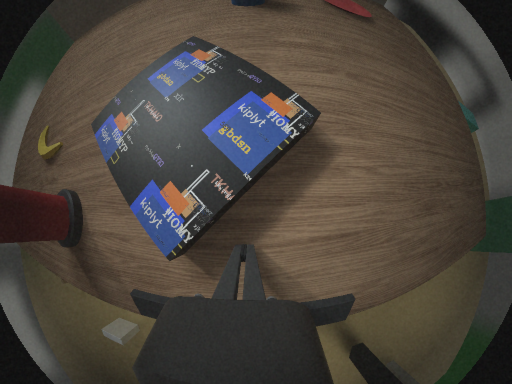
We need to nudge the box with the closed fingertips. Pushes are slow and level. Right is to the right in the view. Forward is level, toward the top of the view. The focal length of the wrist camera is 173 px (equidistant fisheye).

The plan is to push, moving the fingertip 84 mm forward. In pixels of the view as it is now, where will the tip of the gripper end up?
(245, 158)

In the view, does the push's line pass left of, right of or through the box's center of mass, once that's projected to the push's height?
Right of it

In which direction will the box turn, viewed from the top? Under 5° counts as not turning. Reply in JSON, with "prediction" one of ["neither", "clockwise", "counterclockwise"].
{"prediction": "counterclockwise"}
